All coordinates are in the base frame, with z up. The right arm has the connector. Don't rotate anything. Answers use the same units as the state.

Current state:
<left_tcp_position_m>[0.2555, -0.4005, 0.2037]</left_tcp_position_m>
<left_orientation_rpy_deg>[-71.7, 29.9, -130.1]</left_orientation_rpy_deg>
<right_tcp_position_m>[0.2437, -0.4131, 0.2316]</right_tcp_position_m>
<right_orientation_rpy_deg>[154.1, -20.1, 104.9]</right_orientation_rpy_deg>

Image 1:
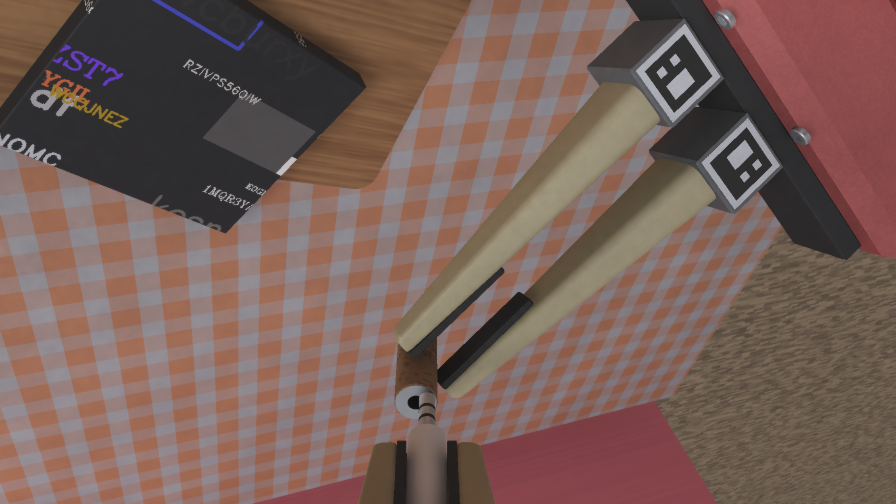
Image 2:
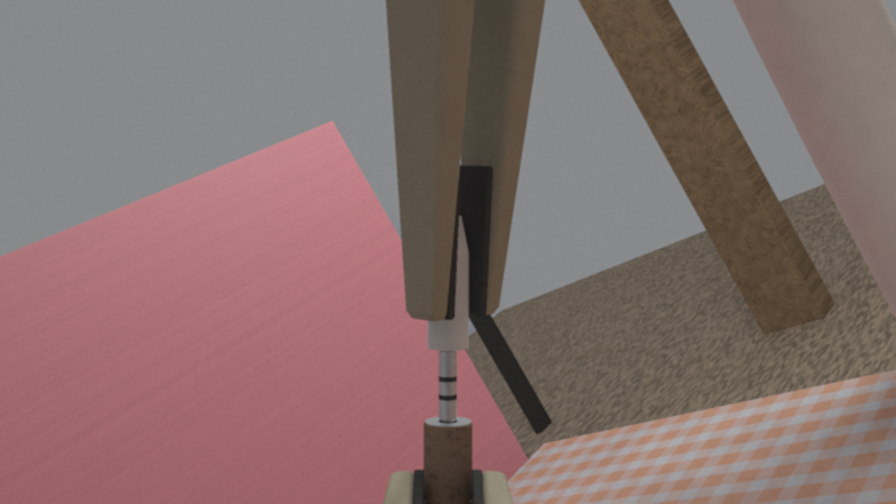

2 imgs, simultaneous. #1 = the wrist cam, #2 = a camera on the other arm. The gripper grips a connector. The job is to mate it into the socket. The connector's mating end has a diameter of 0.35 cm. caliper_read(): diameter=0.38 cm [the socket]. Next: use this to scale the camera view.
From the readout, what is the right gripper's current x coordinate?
0.2437 m
